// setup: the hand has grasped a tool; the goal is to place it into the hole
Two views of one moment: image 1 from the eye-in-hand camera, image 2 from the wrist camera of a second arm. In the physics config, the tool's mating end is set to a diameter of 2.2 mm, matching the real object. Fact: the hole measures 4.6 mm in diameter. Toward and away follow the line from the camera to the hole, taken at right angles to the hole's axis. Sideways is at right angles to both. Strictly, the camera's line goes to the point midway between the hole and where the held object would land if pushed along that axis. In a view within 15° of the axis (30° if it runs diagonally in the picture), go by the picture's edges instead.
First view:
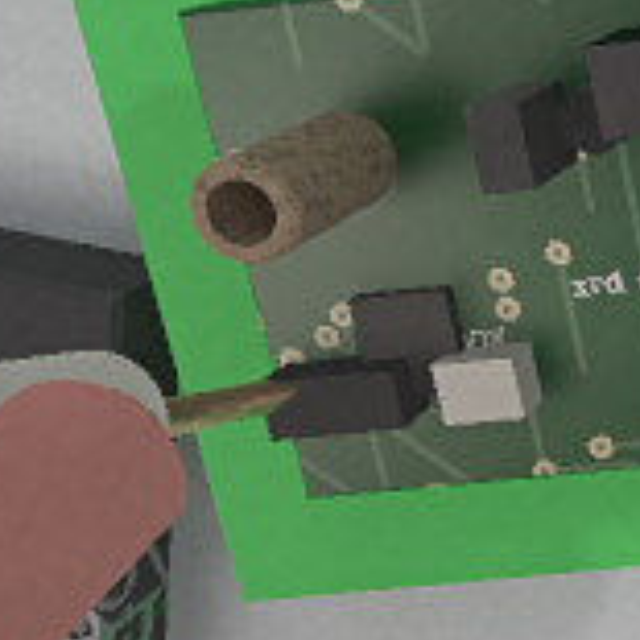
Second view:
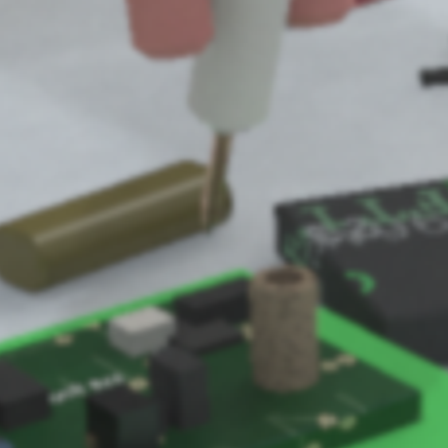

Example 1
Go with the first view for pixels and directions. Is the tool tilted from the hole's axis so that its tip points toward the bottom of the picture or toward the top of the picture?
down

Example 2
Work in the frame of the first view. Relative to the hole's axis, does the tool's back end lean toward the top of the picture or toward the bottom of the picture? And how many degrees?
16° up
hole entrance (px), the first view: (240, 213)
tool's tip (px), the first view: (296, 390)
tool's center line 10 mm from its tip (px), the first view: (187, 413)
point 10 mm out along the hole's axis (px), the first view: (131, 269)
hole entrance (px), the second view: (283, 277)
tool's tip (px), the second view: (207, 235)
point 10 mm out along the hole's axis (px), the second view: (281, 191)
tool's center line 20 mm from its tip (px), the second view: (231, 87)
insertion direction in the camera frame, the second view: [0.05, 0.92, 0.39]
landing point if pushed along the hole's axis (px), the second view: (207, 249)
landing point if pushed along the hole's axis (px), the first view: (311, 378)

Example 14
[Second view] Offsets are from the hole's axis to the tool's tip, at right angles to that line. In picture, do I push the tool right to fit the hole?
Yes
